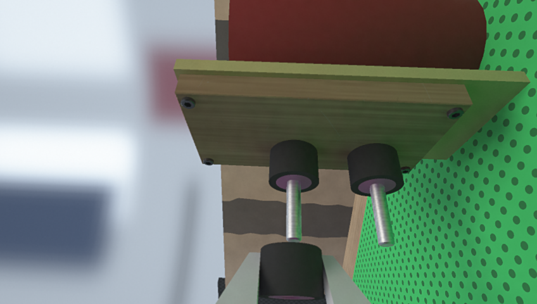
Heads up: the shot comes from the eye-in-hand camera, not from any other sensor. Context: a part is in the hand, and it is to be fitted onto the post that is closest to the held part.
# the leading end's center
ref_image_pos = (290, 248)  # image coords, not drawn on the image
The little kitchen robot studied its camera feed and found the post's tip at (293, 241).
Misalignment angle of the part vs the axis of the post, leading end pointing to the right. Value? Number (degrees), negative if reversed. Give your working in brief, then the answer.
Leading end at (290, 248)
20 mm back along its center line: (291, 295)
If it were straight, that would be at (290, 295)
The difference has a component of 0.4 px to the right
At about 2.28 px/mm, that's 0.4 / 2.28 = 0.2 mm
Its back end leans asin(0.2 / 20) = 1° that way, so its leading end points to the left
Answer: -1
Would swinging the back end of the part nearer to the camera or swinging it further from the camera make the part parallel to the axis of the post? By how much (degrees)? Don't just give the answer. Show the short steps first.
If it were straight, the part would be seen about 77° from end-on
It's seen about 78° from end-on
Its back end leans 78 - 77 = 1° further from the camera, so its leading end points nearer to the camera
Answer: 1° nearer
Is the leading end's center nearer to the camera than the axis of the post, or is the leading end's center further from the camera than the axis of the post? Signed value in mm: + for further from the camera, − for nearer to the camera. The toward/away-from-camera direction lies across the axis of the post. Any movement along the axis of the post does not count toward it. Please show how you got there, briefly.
Leading end at (290, 248), post at (293, 241)
Gap along the axis ≈ 5.9 mm
Pushed straight on, it lands at (290, 236)
Its miss has a component of 4.5 px nearer to the camera
Scale that way ≈ 0.54 px/mm
Offset = 4.5 / 0.54 = 8.3 mm
Answer: -8.3
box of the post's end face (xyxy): [287, 239, 300, 242]
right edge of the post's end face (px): (300, 241)
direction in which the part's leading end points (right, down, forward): [0.03, -0.86, 0.52]
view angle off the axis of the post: 76°
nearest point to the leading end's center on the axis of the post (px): (293, 253)
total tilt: 1°
